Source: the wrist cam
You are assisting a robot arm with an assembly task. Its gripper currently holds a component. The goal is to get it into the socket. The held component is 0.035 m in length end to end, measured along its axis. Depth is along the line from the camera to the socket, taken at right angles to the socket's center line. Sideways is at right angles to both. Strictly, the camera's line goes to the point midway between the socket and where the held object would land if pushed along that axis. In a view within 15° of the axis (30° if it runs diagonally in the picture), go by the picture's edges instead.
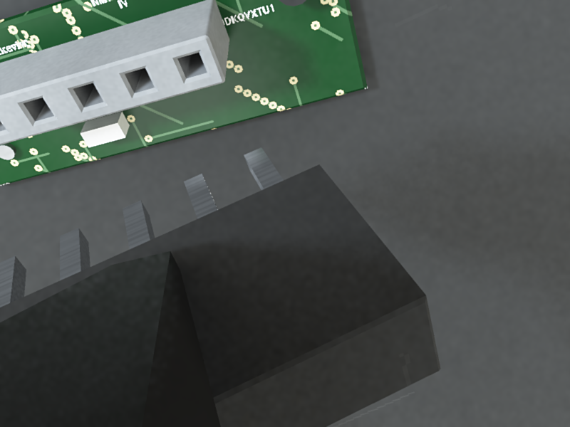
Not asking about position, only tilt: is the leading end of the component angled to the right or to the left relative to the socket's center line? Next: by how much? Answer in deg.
12° left
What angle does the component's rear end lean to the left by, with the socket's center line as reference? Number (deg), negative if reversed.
-12
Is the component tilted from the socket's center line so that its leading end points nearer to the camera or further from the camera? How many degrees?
14° further
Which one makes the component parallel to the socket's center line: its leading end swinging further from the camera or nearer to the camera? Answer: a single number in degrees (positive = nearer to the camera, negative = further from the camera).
+14
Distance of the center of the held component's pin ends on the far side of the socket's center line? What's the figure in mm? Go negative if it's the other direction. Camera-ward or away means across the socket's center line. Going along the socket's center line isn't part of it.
0.0
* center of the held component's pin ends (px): (136, 211)
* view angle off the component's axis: 32°
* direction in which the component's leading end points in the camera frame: [-0.31, -0.51, 0.80]
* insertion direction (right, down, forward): [-0.03, -0.64, 0.77]
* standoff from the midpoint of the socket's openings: 20.2 mm
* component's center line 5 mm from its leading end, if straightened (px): (128, 239)
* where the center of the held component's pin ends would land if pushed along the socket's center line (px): (159, 124)
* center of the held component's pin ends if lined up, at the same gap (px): (46, 181)
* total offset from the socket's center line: 10.7 mm
